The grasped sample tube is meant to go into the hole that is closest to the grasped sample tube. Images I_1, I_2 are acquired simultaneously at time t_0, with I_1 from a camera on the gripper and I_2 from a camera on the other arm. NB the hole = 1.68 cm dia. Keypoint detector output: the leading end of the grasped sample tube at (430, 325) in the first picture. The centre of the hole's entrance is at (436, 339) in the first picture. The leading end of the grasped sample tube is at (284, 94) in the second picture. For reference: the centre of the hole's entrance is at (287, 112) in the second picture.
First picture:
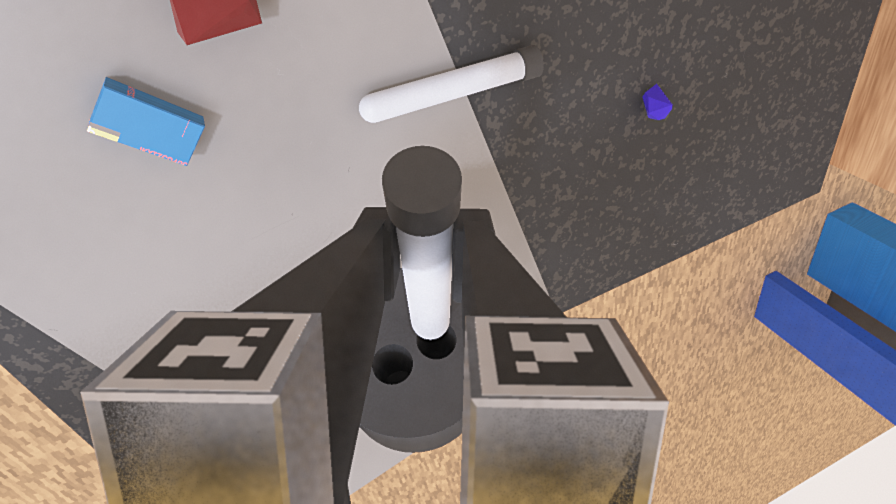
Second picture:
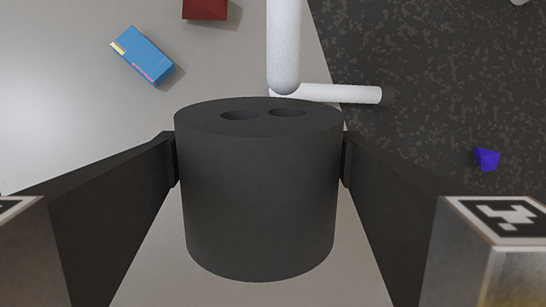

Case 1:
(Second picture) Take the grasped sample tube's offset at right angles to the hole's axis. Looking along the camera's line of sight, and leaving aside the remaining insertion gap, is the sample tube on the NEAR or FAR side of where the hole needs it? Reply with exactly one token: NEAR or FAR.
FAR
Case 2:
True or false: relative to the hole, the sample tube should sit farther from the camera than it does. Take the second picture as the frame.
False
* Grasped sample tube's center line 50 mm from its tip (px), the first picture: (427, 278)
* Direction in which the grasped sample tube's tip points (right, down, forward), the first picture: [-0.01, 0.43, 0.90]
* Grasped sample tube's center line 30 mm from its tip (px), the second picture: (285, 21)
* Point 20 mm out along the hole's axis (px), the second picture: (288, 64)
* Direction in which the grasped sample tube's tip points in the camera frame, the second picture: [-0.01, 0.94, 0.35]
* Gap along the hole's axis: 6.8 mm
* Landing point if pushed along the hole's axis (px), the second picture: (283, 110)
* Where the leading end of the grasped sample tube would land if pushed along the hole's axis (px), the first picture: (431, 330)
